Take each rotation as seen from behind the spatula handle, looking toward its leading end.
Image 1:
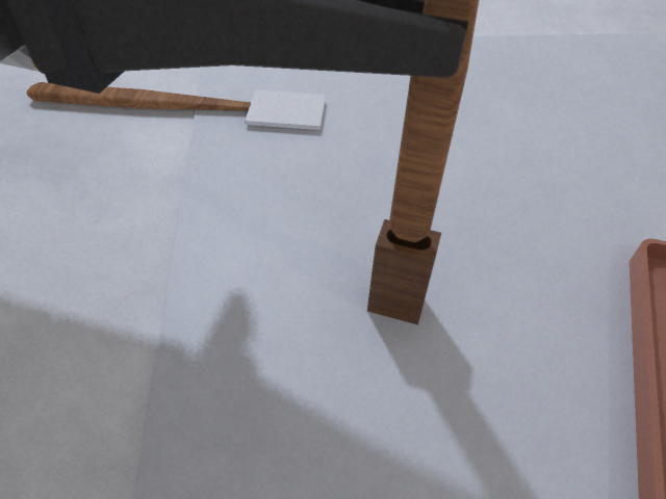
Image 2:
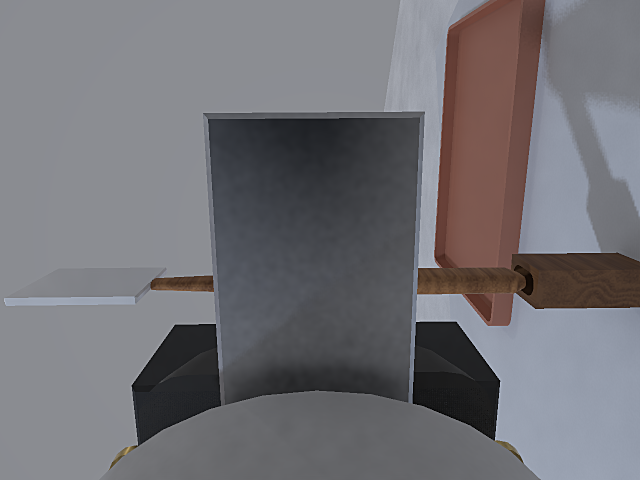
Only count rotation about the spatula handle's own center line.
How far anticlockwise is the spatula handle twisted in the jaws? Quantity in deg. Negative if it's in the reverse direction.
0
